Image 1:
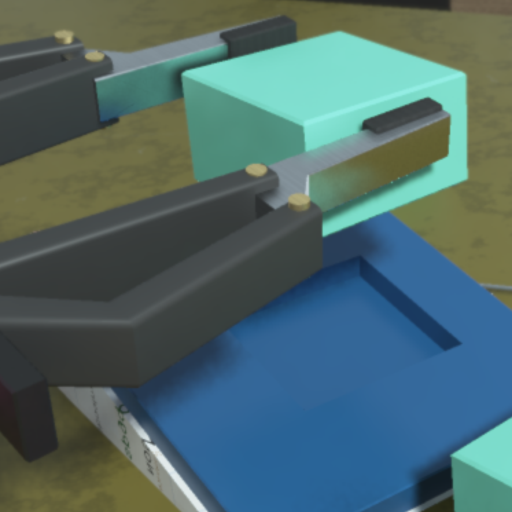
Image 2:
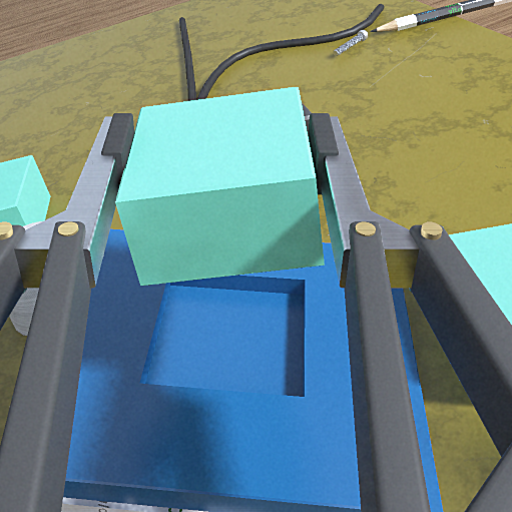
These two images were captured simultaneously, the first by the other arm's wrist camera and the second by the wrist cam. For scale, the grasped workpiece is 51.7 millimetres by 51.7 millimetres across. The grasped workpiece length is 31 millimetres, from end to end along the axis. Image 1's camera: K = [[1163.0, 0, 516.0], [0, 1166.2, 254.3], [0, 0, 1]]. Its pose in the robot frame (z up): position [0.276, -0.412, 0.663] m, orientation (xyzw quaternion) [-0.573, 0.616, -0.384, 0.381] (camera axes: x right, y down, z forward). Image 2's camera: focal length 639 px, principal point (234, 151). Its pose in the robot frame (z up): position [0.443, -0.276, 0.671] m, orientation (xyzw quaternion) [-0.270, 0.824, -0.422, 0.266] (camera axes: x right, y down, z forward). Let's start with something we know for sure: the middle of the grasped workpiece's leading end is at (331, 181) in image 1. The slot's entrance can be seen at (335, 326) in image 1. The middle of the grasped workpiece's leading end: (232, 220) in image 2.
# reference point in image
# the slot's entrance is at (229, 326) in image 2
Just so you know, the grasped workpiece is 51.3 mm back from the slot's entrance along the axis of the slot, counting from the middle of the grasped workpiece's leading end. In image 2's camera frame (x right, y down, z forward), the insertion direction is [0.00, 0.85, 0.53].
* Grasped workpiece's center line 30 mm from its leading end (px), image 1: (324, 74)
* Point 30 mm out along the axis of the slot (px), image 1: (337, 241)
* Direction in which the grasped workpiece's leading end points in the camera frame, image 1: [-0.01, 0.89, 0.46]
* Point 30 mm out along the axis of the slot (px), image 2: (229, 264)
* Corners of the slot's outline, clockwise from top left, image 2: (169, 270), (305, 279), (304, 396), (139, 383)
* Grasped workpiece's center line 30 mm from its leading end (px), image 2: (216, 138)
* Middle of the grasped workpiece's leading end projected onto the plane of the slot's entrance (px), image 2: (232, 334)
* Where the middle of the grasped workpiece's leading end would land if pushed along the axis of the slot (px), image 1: (327, 332)

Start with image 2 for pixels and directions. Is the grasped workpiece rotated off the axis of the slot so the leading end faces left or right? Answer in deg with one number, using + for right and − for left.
8.6

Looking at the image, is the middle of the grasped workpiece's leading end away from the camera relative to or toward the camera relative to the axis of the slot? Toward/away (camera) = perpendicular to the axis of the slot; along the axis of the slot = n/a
Toward

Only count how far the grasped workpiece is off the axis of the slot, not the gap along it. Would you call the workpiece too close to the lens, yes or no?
Yes

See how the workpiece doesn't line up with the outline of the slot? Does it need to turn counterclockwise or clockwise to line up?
clockwise

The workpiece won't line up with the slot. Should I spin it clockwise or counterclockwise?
Spin it 5.5° clockwise.

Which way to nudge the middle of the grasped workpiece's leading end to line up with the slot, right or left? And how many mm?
Left, 0.9 mm

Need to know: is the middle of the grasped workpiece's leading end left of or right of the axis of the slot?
Right
